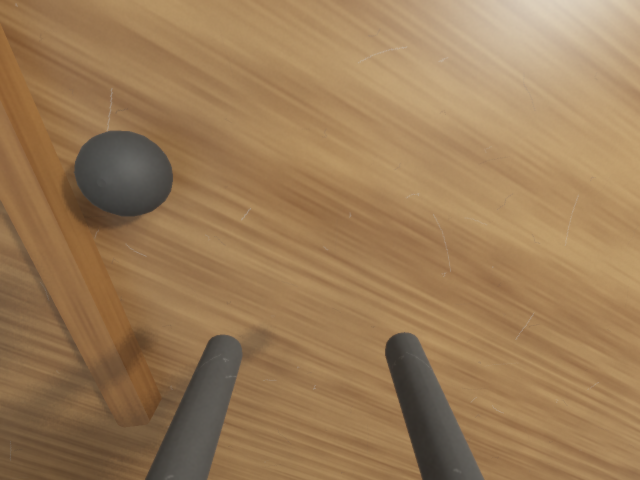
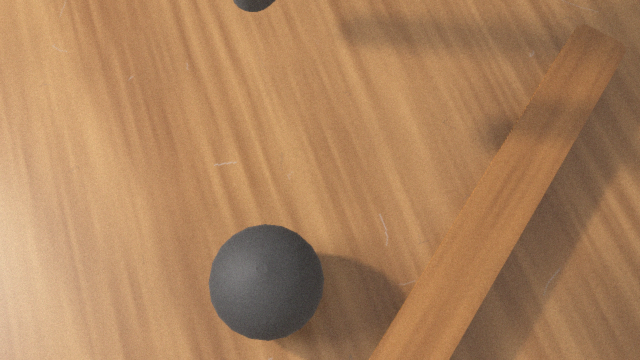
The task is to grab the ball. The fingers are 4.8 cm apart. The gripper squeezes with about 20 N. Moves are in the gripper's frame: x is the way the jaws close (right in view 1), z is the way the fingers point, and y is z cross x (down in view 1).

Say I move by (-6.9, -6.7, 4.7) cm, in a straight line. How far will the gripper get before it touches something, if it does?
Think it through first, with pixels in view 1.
Path of the gripper's tip: (313, 347) to (138, 132)
Height above the table: 6.4 cm to 1.6 cm
After 6.9 cm, a finger hits the ball at (107, 189).
Answer: About 6.9 cm
